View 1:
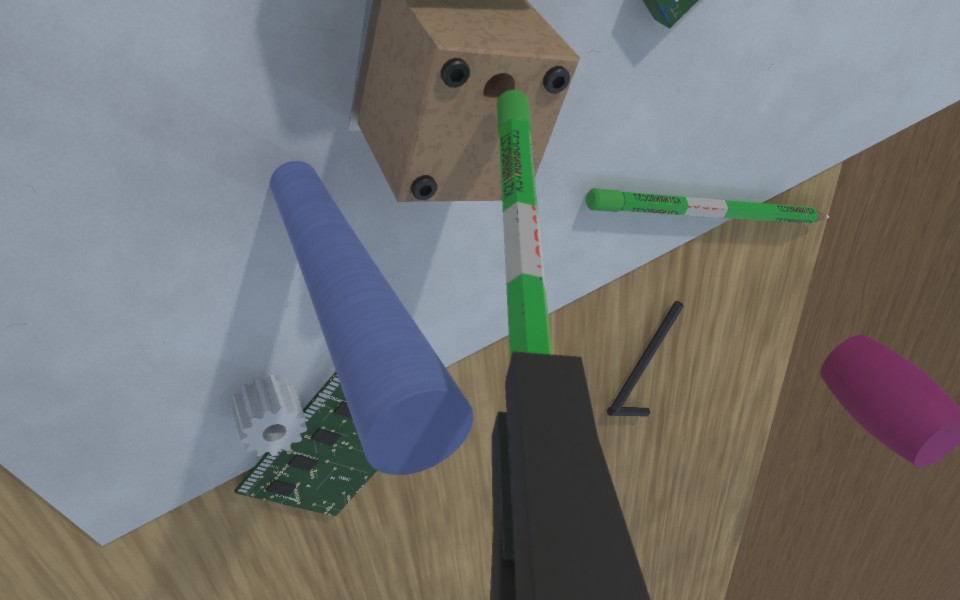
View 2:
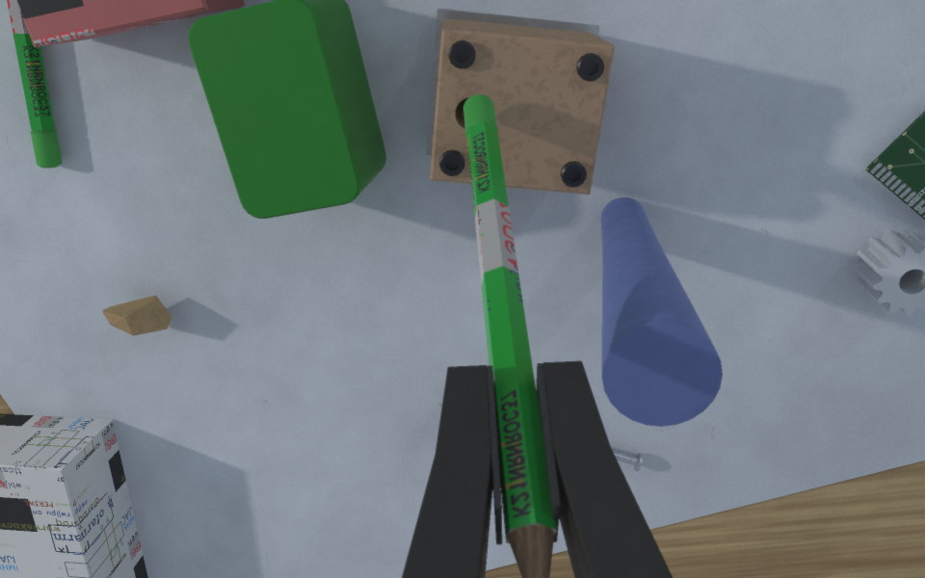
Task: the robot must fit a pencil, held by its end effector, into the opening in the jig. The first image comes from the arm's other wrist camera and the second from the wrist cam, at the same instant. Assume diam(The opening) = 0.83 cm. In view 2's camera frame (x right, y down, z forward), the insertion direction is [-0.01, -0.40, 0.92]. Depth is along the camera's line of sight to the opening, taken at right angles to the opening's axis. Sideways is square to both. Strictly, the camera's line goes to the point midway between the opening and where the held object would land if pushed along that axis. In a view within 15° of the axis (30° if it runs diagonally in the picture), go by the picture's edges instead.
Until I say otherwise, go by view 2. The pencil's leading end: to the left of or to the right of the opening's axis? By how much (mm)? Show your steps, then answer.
Leading end at (478, 106), opening at (471, 113)
Gap along the axis ≈ 3.3 mm
Pushed straight in, it lands at (478, 103)
Its miss has a component of 6.9 px right
Scale that way ≈ 3.93 px/mm
Offset = 6.9 / 3.93 = 1.8 mm
=> right, 1.8 mm

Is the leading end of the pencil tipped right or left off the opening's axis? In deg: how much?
left, 3°

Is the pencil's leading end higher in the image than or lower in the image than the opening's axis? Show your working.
Leading end at (478, 106), opening at (471, 113)
Gap along the axis ≈ 3.3 mm
Pushed straight in, it lands at (478, 103)
Its miss has a component of 10.0 px toward the top of the picture
Scale that way ≈ 3.98 px/mm
Offset = 10.0 / 3.98 = 2.5 mm
=> higher

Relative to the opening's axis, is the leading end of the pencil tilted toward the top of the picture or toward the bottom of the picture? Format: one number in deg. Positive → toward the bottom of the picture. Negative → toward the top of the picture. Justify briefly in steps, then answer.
Leading end at (478, 106)
50 mm back along its center line: (494, 236)
If it were straight, that would be at (485, 152)
The difference has a component of 89.2 px toward the bottom of the picture
At about 4.92 px/mm, that's 89.2 / 4.92 = 18.1 mm
Its tail end leans asin(18.1 / 50) = 21° that way, so its leading end points toward the top of the picture
=> -21
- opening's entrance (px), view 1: (499, 88)
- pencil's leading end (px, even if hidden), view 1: (512, 102)
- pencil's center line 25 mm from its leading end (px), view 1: (517, 164)
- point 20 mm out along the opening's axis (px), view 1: (534, 134)
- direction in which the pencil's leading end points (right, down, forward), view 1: [-0.01, -0.72, 0.70]
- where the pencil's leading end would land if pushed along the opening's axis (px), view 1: (507, 95)
